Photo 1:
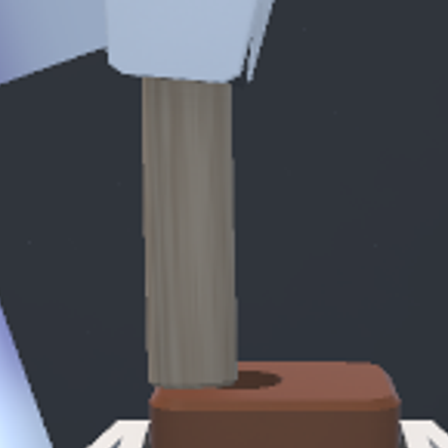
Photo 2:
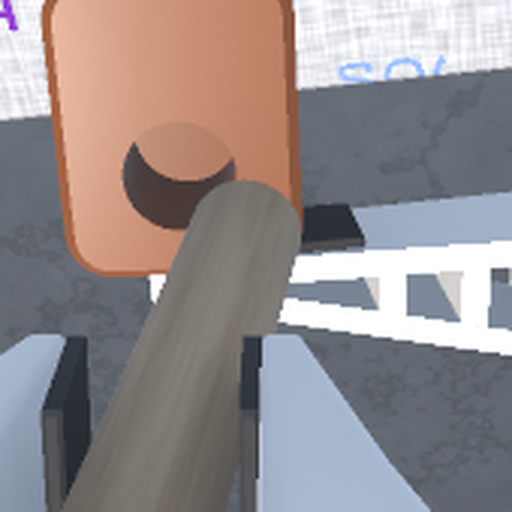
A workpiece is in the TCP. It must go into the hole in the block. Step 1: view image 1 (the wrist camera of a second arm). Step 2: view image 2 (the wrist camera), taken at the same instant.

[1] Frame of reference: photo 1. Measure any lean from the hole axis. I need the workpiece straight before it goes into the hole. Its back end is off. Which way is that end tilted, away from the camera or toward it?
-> Away from the camera.
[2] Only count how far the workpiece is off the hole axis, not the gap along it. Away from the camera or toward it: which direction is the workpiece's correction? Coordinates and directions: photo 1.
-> Away from the camera.
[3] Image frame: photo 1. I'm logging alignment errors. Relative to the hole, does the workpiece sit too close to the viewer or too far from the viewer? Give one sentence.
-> It sits too close to the viewer.
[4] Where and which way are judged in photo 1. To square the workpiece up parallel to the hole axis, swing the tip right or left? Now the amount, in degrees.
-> Left, 1 degree
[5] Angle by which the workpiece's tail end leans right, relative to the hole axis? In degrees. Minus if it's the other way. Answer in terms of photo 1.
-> -1
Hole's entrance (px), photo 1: (239,379)
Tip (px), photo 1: (193,385)
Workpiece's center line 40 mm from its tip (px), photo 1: (186,97)
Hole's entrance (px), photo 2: (179,177)
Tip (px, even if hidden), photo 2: (247,229)
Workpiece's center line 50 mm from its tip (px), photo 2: (164,460)
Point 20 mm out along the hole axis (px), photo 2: (169,245)
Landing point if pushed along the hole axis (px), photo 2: (247,226)
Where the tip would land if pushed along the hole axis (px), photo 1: (193,391)
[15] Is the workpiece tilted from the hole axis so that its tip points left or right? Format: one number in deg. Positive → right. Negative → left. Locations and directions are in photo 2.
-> 7
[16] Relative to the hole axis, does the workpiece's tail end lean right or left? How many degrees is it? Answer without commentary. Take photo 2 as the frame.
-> Left, 7 degrees
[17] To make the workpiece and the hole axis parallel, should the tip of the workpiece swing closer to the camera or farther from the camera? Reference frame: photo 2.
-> Farther
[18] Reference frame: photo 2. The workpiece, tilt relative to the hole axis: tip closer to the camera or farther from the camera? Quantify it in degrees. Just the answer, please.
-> Closer, 2 degrees
